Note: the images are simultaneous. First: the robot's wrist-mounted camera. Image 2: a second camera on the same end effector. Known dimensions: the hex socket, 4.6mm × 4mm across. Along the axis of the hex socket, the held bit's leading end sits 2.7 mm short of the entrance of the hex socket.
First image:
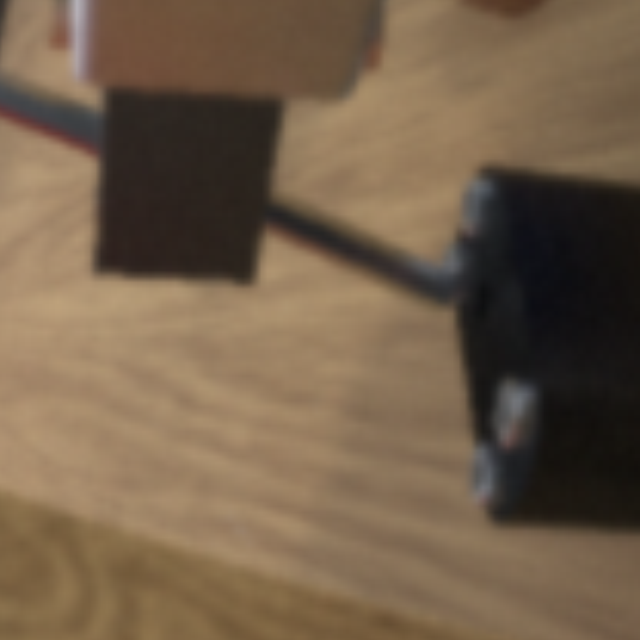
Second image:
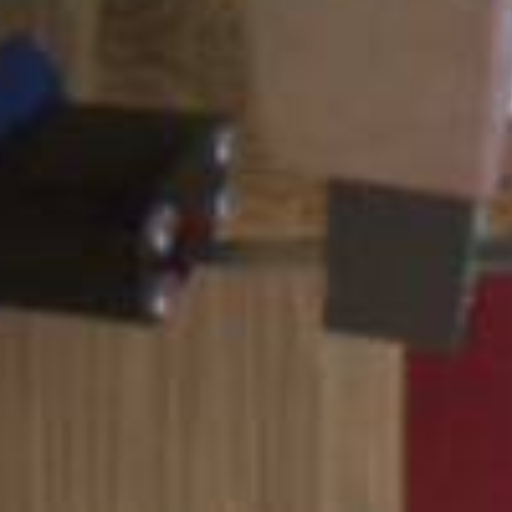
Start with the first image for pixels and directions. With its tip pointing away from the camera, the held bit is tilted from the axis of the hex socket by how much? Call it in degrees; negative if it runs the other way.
4
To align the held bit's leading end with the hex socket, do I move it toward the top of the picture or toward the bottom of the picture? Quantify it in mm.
0.1 mm down
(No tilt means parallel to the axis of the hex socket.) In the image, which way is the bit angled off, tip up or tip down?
Tip down
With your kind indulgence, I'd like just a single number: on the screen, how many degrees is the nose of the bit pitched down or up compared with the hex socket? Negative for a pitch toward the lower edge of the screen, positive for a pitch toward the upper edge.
-20°
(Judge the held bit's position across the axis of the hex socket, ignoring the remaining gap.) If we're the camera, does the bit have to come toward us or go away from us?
toward us
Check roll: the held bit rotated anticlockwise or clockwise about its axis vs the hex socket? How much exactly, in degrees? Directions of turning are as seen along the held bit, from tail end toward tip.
Can't tell exactly from this view: probably between 21 deg clockwise and 16 deg anticlockwise. I'd look again from closer, or from another side.
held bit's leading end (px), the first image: [448, 295]
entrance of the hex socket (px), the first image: [482, 300]
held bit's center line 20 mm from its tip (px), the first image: [263, 207]
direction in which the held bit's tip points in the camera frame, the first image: [0.91, 0.35, 0.21]
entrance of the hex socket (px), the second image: [175, 237]
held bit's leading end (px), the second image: [192, 258]
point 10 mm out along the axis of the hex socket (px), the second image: [253, 247]
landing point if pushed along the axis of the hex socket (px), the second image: [171, 255]
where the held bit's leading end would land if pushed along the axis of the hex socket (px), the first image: [475, 298]
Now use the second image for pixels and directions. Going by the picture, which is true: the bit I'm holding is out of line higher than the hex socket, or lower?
lower
